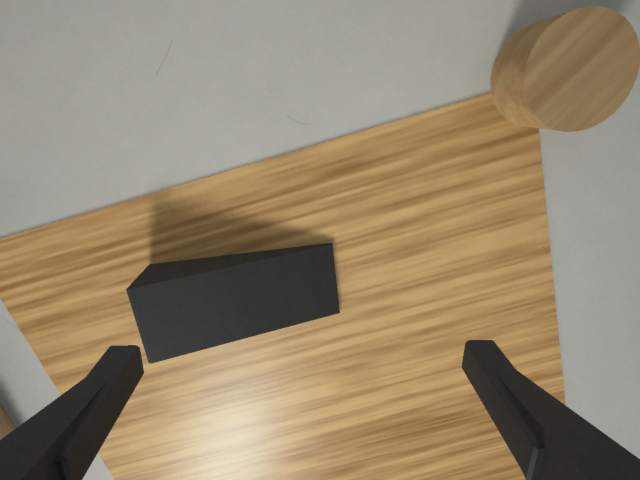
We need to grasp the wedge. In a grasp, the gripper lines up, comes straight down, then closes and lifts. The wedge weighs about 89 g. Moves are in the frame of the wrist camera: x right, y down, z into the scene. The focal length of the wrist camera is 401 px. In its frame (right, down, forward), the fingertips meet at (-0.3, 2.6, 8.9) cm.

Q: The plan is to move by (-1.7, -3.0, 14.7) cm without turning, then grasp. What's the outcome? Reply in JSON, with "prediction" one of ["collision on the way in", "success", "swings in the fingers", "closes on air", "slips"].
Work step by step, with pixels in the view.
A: Open fingertips: (224, 233) and (345, 232)
Their height above the table: 0.4 cm
Way in: clear.
Between the pads: nothing. They close 0.6 cm to the side of it.
Answer: {"prediction": "closes on air"}
